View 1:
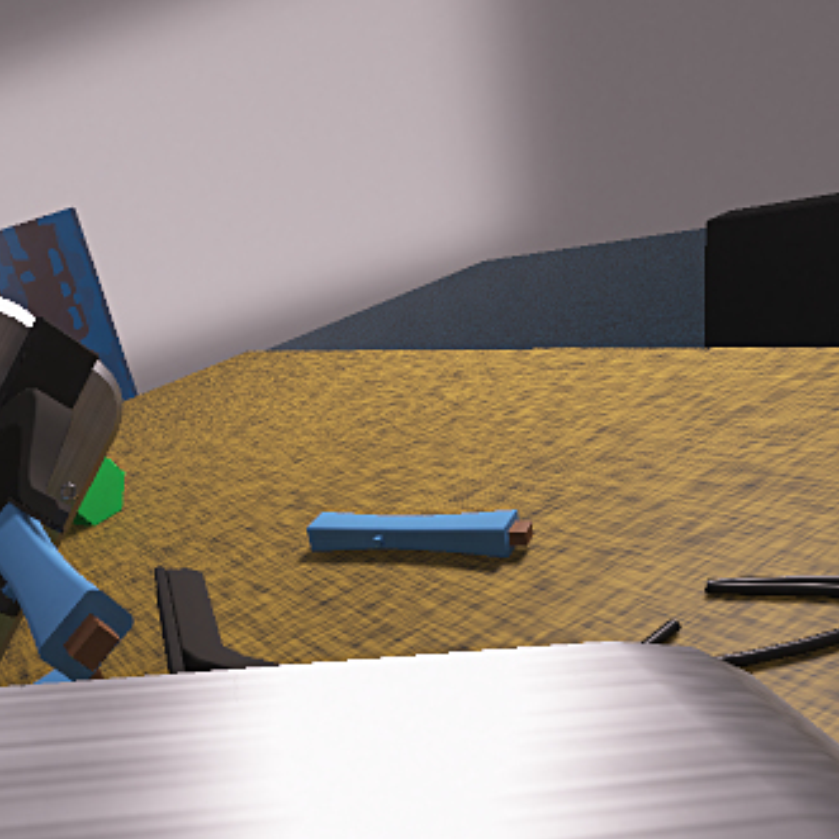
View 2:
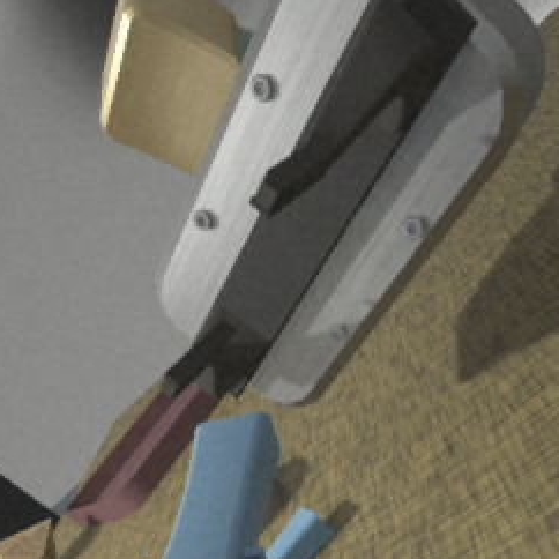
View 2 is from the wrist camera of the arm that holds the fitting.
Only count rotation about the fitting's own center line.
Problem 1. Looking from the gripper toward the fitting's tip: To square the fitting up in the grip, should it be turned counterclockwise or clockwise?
clockwise
